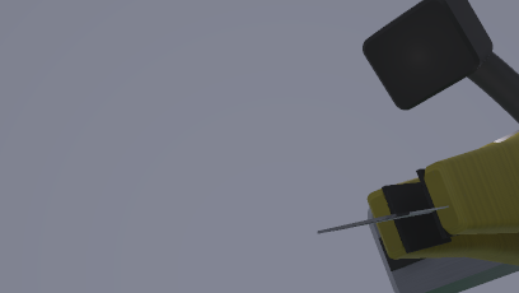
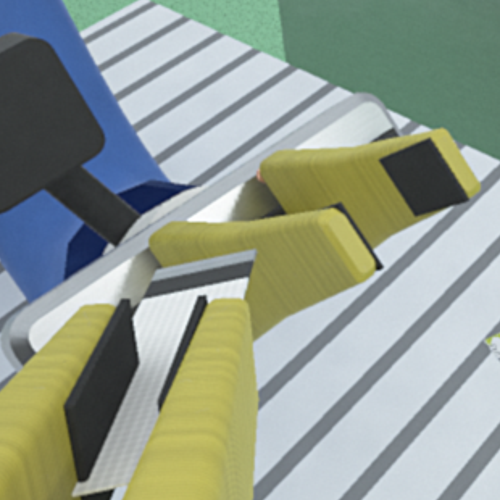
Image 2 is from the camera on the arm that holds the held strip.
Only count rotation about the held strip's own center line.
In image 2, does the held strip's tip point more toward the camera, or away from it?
Away

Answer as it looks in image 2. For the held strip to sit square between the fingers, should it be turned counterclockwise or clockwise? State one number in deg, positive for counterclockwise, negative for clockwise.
-10
